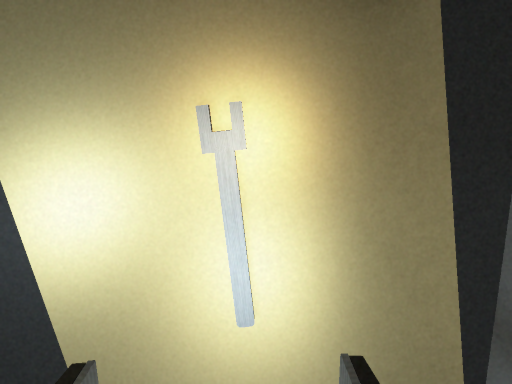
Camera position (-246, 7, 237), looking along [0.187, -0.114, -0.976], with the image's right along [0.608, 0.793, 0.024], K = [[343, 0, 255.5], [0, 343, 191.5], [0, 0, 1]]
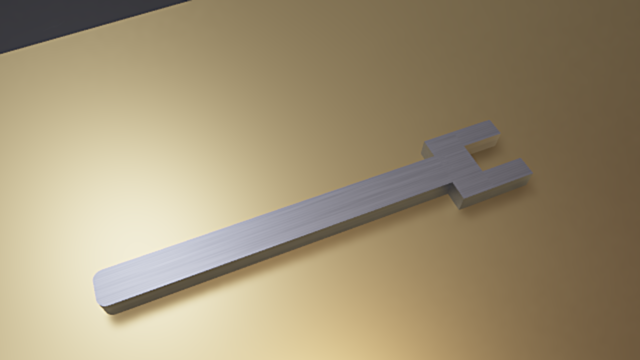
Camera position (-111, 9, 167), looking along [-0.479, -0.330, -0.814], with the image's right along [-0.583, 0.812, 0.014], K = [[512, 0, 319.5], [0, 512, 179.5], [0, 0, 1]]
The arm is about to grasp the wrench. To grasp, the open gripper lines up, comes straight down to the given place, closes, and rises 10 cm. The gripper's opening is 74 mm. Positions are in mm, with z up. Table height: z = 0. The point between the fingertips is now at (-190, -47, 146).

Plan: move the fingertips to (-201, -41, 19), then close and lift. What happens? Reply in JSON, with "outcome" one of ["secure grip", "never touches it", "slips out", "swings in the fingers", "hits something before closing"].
{"outcome": "never touches it"}
